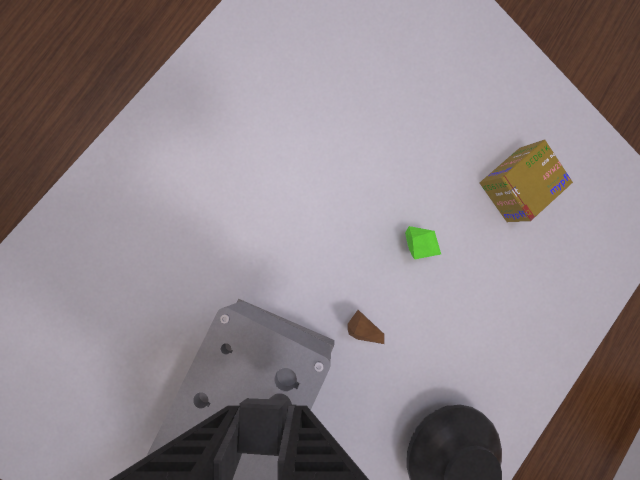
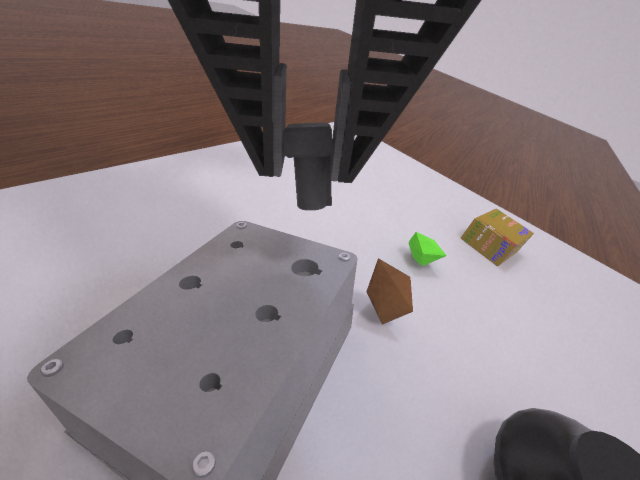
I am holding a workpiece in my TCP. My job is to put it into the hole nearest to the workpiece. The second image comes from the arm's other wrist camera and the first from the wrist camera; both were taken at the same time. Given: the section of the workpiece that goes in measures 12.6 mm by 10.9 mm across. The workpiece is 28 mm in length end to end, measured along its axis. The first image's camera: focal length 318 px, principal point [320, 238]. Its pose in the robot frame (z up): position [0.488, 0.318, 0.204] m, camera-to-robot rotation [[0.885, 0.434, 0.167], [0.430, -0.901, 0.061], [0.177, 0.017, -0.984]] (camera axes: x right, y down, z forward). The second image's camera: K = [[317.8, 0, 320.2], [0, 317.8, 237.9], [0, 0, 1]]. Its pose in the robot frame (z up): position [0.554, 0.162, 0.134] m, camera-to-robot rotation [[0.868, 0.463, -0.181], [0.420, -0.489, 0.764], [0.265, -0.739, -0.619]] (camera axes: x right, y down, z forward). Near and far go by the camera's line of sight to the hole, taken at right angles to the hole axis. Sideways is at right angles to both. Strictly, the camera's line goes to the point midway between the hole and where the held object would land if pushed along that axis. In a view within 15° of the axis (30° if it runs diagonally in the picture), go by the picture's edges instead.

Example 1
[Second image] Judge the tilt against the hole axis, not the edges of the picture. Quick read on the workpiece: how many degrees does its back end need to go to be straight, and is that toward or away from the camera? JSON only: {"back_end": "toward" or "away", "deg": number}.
{"back_end": "toward", "deg": 9}
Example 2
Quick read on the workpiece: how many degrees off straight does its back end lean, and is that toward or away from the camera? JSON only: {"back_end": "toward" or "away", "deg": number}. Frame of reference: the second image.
{"back_end": "away", "deg": 9}
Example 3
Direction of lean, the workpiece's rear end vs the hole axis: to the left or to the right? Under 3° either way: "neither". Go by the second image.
left
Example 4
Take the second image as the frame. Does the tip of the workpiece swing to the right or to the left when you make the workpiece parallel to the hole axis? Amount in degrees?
left, 5°
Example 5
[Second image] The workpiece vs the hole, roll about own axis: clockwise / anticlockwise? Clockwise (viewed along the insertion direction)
anticlockwise
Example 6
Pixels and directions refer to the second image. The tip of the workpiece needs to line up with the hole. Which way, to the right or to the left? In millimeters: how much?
left, 2 mm
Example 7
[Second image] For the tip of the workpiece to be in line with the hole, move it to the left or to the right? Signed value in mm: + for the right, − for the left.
-2
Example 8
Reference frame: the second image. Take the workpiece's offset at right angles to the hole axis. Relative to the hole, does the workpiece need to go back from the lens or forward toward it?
Back from the lens, 1 mm.
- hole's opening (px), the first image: [285, 379]
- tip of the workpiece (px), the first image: [279, 407]
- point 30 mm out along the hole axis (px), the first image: [274, 404]
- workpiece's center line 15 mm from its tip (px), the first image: [269, 418]
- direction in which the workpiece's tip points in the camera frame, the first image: [0.13, 0.24, 0.96]
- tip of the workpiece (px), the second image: [312, 205]
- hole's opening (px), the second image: [304, 267]
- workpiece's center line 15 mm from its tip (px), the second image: [309, 164]
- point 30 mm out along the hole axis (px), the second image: [305, 203]
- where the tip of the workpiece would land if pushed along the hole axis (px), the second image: [310, 269]
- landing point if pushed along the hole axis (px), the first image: [290, 381]
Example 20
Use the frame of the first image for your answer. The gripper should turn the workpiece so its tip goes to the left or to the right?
So the tip goes to the left.
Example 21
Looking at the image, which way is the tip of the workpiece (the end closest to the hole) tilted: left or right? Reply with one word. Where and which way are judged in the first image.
right
